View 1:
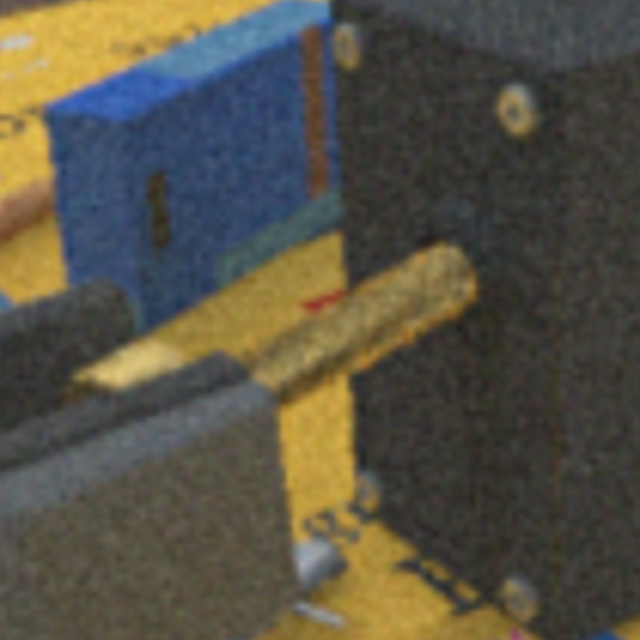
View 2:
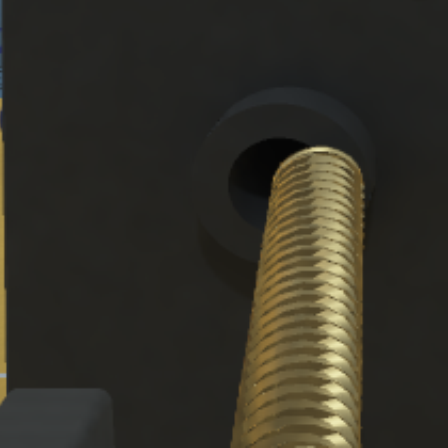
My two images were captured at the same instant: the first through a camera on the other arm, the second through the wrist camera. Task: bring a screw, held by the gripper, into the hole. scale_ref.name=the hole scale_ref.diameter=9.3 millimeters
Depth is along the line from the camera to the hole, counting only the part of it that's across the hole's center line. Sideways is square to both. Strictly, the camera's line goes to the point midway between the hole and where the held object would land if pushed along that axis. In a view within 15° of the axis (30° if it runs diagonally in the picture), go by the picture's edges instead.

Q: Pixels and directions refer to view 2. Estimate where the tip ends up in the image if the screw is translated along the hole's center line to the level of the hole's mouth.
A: (320, 179)

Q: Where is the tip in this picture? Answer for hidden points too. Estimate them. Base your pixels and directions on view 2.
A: (318, 183)

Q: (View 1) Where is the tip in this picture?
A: (451, 276)

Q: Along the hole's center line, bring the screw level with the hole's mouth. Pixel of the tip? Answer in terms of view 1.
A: (457, 274)

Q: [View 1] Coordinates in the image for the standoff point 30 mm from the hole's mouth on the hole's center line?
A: (216, 345)

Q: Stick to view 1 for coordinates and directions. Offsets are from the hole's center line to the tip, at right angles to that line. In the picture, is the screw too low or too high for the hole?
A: It's too low in the picture.

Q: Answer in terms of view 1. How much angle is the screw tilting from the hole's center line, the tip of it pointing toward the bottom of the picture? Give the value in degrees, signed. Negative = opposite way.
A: -8

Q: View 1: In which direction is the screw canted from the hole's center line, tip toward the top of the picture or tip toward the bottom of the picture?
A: Up

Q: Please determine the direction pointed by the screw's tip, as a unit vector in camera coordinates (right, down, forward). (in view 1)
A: [0.75, -0.39, 0.54]

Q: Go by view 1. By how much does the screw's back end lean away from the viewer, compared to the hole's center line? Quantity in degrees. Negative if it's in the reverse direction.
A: -7

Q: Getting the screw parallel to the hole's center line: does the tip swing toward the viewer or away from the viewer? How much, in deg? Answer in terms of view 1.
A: Toward, 7°

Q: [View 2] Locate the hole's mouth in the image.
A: (280, 186)

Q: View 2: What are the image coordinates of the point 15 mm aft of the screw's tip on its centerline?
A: (309, 291)

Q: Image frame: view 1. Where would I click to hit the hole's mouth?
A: (439, 271)

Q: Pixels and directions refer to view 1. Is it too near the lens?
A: Yes

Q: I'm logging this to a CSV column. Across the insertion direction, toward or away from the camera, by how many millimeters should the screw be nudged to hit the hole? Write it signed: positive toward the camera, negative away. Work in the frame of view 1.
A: -3.4

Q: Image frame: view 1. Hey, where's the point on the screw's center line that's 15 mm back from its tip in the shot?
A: (358, 328)

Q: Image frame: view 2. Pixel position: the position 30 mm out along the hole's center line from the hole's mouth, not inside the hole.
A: (154, 422)

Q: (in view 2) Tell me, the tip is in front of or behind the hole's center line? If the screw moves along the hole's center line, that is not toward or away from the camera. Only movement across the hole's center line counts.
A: In front

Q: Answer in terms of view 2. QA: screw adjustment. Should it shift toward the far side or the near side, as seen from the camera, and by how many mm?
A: Far side, 2.1 mm
